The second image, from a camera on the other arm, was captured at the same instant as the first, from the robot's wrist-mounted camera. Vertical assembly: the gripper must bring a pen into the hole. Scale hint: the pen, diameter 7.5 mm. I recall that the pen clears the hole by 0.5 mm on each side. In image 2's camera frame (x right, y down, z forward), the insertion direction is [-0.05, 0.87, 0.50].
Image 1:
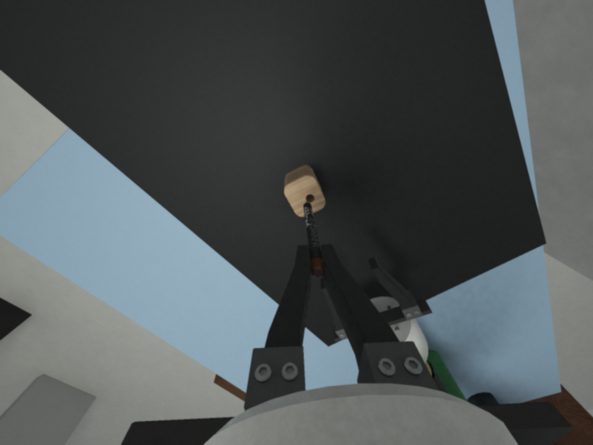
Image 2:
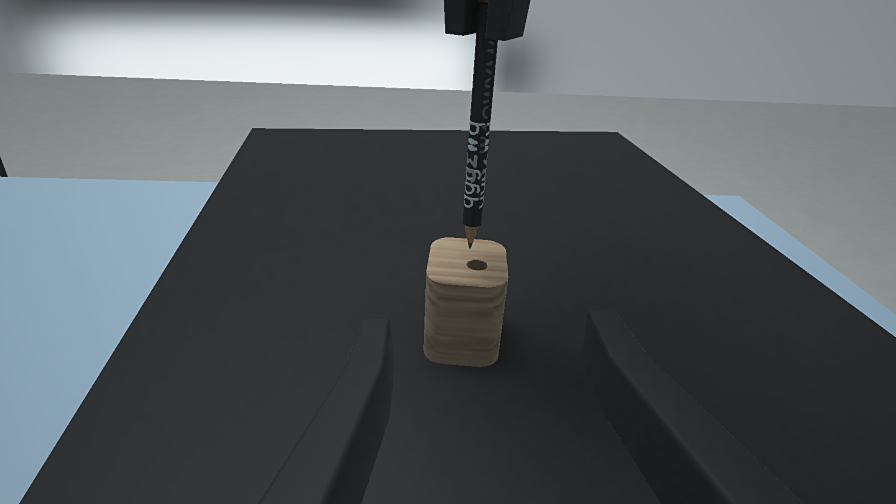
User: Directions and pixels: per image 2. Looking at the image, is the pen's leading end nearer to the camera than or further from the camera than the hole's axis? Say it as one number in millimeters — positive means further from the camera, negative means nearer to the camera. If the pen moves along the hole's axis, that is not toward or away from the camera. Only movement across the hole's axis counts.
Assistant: 2

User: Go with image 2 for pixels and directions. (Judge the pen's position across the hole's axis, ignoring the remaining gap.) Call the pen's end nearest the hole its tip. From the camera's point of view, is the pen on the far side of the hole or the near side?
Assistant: The far side

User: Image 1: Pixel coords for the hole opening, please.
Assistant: (310, 198)

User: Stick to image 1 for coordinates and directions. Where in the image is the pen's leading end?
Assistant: (306, 201)

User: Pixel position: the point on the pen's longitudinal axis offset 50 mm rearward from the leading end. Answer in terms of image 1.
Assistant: (310, 226)

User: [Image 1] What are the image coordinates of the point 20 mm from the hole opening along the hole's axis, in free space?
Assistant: (311, 206)

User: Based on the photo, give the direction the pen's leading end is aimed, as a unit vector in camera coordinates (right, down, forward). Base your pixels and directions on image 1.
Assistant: [-0.03, -0.47, 0.88]

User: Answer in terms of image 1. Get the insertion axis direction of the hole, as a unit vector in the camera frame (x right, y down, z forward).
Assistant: [-0.03, -0.47, 0.88]

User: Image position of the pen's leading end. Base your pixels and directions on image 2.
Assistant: (469, 248)

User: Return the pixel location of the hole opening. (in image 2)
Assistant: (477, 264)

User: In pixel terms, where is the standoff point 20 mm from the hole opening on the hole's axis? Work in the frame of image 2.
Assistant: (481, 221)

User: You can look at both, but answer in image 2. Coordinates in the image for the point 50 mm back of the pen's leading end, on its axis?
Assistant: (479, 128)

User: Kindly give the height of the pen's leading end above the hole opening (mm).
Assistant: 7 mm

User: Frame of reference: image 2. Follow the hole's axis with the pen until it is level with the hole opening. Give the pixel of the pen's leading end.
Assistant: (468, 261)

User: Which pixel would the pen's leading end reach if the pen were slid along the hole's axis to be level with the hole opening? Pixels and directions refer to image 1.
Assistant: (306, 198)
